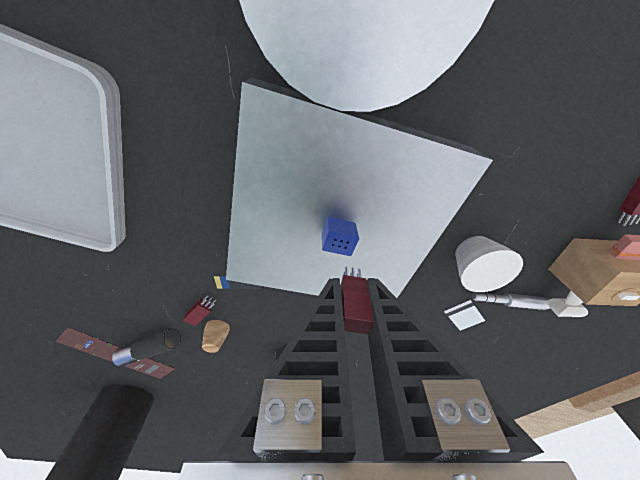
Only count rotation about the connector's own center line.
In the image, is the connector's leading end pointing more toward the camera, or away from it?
Away
